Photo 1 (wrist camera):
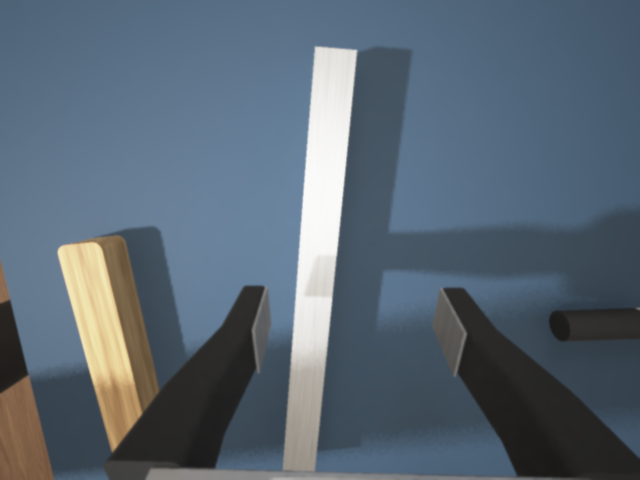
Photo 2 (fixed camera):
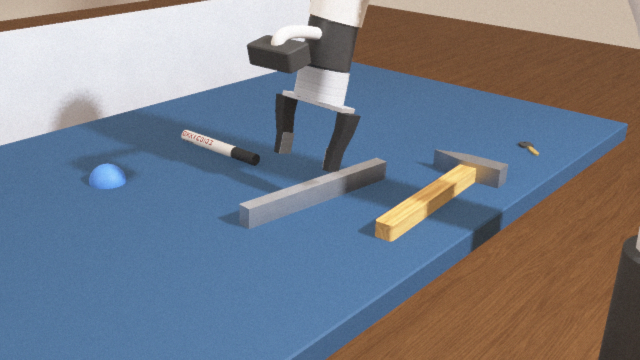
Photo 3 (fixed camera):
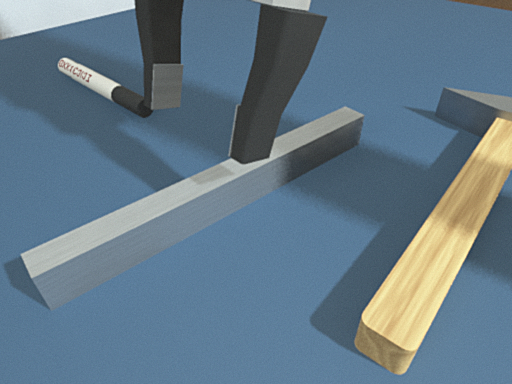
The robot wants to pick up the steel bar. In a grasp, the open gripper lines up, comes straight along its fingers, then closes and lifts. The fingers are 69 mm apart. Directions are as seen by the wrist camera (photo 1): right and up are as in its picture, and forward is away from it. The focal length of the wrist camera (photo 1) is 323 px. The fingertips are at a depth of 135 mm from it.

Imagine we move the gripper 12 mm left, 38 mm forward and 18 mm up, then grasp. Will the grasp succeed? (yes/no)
yes

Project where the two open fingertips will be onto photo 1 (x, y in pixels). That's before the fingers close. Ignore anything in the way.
[259, 258] and [388, 259]

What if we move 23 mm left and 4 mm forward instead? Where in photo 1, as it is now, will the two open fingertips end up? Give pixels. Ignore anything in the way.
[217, 304] and [377, 306]

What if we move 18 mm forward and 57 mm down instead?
[275, 419] and [422, 422]
